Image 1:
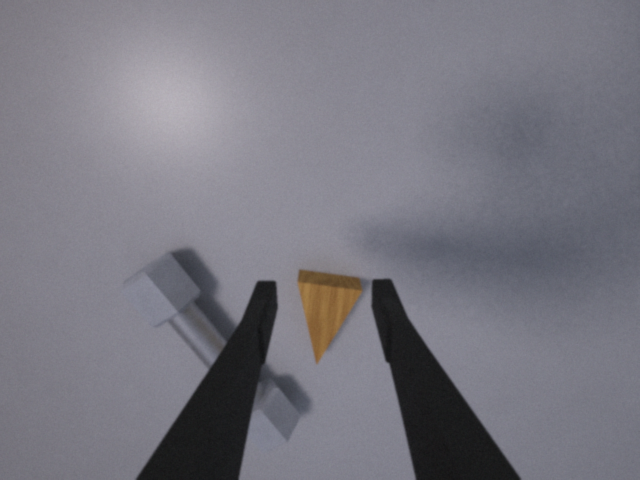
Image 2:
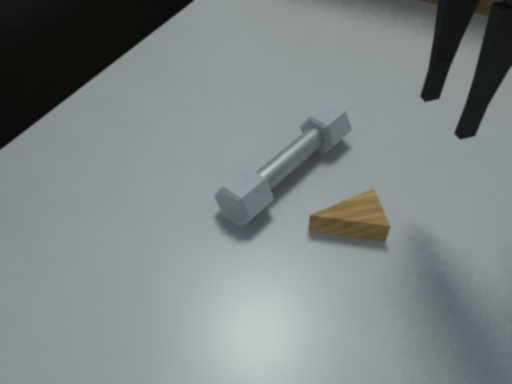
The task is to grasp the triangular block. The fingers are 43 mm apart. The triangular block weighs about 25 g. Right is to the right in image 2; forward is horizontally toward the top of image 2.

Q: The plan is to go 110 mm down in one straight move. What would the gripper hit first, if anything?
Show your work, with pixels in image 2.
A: Path of the gripper's tip: [446, 115] to [414, 202]
Height above the table: 121 mm to 11 mm
Nothing is in the way.
Answer: Nothing
